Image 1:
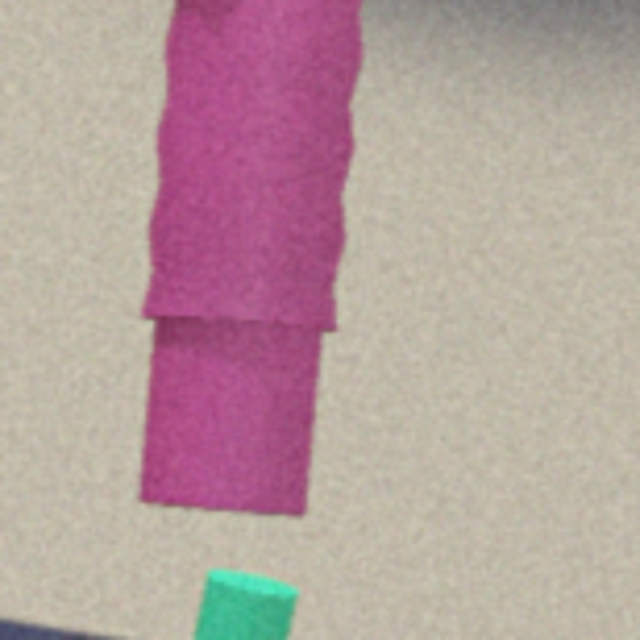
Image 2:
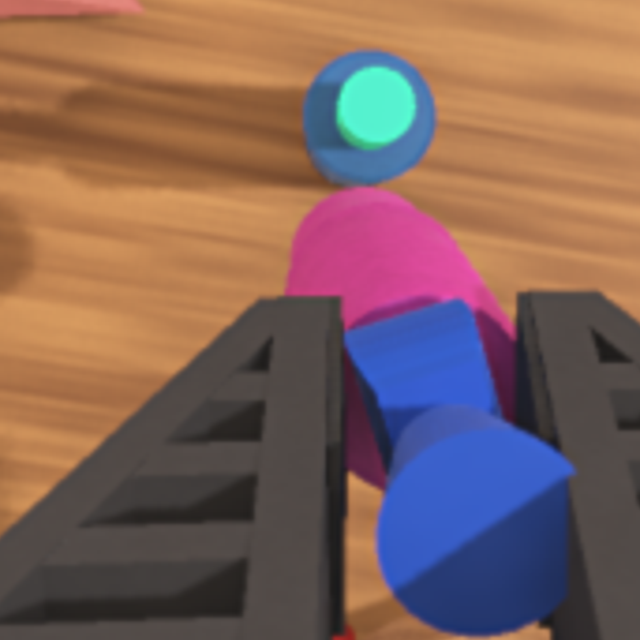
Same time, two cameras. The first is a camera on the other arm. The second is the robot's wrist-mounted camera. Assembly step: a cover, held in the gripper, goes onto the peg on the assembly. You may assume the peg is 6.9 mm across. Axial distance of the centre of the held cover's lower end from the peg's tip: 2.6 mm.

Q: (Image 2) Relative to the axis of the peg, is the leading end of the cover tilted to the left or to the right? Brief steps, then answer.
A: Leading end at [363, 258]
50 mm back along its center line: [430, 410]
If it were straight, that would be at [381, 281]
The difference has a component of 49.6 px to the right
At about 15.19 px/mm, that's 49.6 / 15.19 = 3.3 mm
Its upper end leans asin(3.3 / 50) = 4° that way, so its leading end points to the left
Answer: left
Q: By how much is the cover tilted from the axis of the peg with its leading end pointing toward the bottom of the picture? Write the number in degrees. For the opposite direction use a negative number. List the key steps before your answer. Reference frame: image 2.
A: Leading end at [363, 258]
50 mm back along its center line: [430, 410]
If it were straight, that would be at [381, 281]
The difference has a component of 130.7 px toward the bottom of the picture
At about 15.14 px/mm, that's 130.7 / 15.14 = 8.6 mm
Its upper end leans asin(8.6 / 50) = 10° that way, so its leading end points toward the top of the picture
Answer: -10
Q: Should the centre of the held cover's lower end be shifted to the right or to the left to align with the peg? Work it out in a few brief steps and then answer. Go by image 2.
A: Leading end at [363, 258], peg at [377, 105]
Gap along the axis ≈ 2.6 mm
Pushed straight on, it lands at [362, 257]
Its miss has a component of 15.0 px to the left
Scale that way ≈ 10.87 px/mm
Offset = 15.0 / 10.87 = 1.4 mm
Answer: right
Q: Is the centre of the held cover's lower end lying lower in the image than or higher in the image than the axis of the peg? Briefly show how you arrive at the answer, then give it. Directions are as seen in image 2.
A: Leading end at [363, 258], peg at [377, 105]
Gap along the axis ≈ 2.6 mm
Pushed straight on, it lands at [362, 257]
Its miss has a component of 152.7 px toward the bottom of the picture
Scale that way ≈ 10.83 px/mm
Offset = 152.7 / 10.83 = 14.1 mm
Answer: lower
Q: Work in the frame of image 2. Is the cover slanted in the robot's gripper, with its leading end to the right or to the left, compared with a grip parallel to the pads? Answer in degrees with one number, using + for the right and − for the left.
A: -5
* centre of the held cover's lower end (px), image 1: [221, 509]
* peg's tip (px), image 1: [252, 582]
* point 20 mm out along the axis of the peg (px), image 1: [310, 317]
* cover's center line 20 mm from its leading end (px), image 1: [244, 257]
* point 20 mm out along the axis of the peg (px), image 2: [384, 93]
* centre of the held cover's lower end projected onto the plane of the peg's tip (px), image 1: [214, 541]
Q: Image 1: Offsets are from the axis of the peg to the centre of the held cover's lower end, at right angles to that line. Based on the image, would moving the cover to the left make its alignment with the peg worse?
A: Yes
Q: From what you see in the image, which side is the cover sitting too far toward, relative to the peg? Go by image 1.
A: The left
